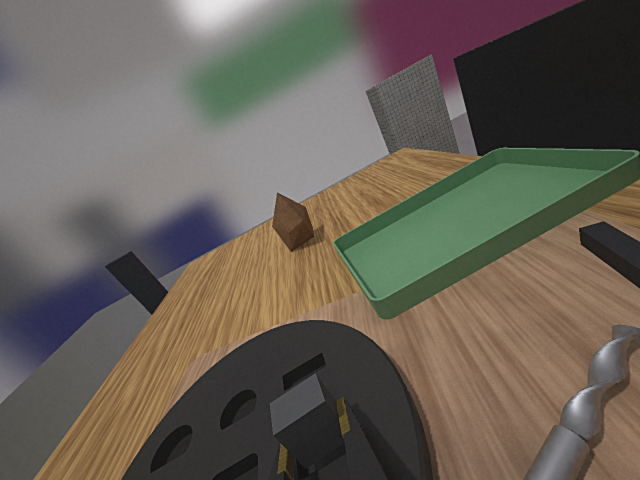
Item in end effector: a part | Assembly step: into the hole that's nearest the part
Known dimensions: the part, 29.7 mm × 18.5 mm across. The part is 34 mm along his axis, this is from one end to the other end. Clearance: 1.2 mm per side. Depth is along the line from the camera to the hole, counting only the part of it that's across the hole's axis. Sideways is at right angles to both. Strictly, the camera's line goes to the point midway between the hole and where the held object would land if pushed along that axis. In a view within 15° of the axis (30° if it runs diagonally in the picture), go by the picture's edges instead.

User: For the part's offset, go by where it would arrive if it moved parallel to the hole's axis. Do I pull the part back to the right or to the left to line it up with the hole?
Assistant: left
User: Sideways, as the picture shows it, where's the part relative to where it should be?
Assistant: Too far right
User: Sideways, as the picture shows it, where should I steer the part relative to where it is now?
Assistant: Further left
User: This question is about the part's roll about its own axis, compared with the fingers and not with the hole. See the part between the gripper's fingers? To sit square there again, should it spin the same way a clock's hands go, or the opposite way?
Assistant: It should spin the same way as a clock's hands, by 3°.
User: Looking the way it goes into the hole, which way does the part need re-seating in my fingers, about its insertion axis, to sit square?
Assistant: Clockwise
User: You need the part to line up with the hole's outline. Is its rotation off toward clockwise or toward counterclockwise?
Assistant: It's off toward counterclockwise.
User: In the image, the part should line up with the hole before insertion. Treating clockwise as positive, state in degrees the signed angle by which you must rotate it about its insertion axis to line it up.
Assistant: +4°
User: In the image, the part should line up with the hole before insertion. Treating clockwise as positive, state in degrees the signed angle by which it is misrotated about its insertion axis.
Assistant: -4°
